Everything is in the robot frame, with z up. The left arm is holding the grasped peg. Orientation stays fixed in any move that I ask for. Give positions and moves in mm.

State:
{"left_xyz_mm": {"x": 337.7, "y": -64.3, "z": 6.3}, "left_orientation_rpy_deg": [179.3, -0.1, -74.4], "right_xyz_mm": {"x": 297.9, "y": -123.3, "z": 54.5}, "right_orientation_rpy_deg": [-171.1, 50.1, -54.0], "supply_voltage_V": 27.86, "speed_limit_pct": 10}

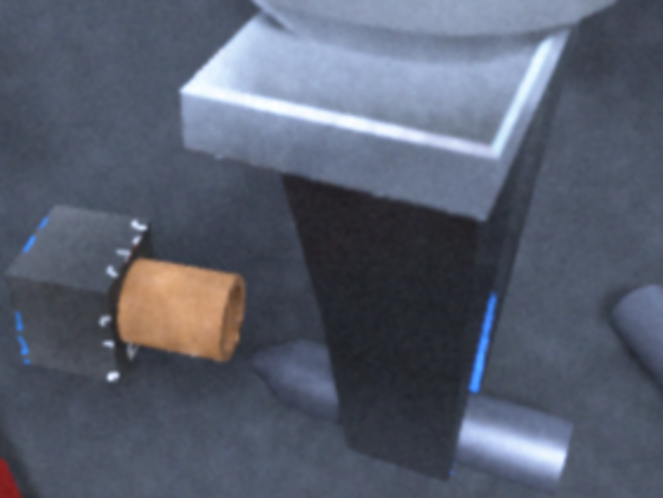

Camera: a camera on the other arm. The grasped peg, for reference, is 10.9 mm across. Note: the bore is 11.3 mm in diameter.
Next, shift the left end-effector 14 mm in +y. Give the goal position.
{"x": 337.7, "y": -50.3, "z": 6.3}
